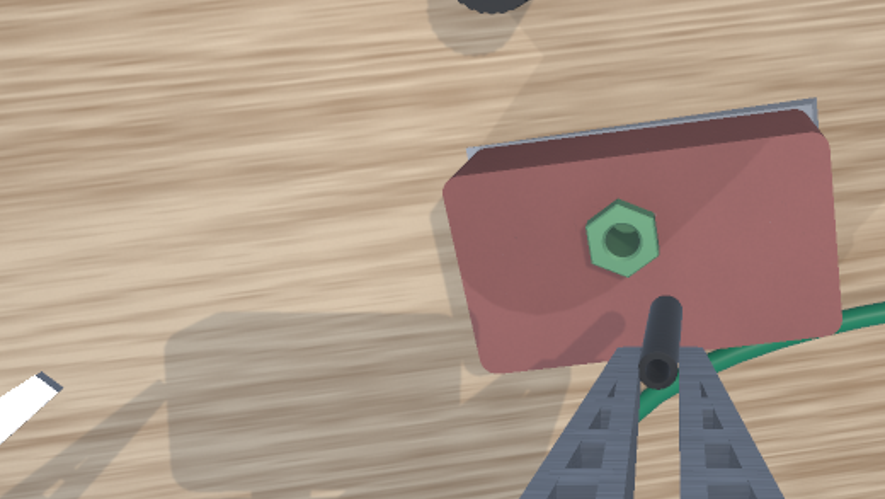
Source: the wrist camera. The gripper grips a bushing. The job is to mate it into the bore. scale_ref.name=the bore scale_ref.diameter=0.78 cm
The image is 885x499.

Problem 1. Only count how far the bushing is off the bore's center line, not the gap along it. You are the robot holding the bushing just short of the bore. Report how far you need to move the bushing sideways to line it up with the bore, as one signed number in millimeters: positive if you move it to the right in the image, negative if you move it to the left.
-10.6 mm
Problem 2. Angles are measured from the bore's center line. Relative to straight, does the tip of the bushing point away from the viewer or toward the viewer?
away
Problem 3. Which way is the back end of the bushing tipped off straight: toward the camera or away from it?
The back end is tipped toward the camera.
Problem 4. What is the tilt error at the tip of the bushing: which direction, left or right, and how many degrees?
Right, 3°
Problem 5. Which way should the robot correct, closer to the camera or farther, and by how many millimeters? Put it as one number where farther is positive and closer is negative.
-3.5 mm
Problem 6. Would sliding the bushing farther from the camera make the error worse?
Yes
